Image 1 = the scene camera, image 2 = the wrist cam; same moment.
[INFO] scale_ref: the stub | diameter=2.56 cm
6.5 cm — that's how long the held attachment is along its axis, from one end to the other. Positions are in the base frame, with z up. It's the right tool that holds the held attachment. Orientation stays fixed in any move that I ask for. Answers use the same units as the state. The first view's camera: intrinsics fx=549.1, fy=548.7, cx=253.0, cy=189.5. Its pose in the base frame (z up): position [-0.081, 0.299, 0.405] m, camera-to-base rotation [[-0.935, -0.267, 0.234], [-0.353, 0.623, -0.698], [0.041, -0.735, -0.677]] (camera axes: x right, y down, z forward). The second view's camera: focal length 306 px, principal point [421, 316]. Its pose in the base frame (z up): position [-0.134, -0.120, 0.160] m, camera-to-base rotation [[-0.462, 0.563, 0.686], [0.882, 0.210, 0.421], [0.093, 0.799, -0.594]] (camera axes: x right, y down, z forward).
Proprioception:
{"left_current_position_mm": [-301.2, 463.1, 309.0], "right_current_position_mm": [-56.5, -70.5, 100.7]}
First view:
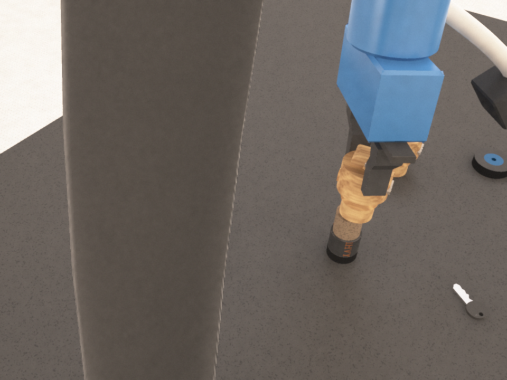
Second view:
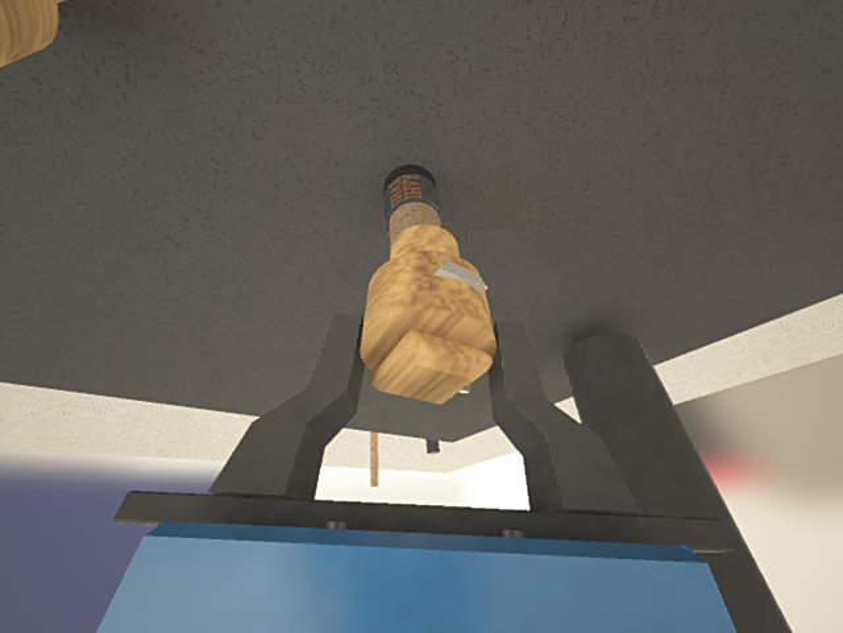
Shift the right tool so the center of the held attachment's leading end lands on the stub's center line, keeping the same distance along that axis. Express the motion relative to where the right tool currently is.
[4.5, -0.5, 0.0]
